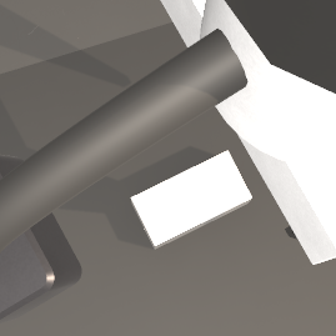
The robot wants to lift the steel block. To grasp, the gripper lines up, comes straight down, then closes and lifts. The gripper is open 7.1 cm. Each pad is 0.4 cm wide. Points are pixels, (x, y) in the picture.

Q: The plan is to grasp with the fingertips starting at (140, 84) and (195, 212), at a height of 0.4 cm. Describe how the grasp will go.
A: A finger hits the steel block on the way in.
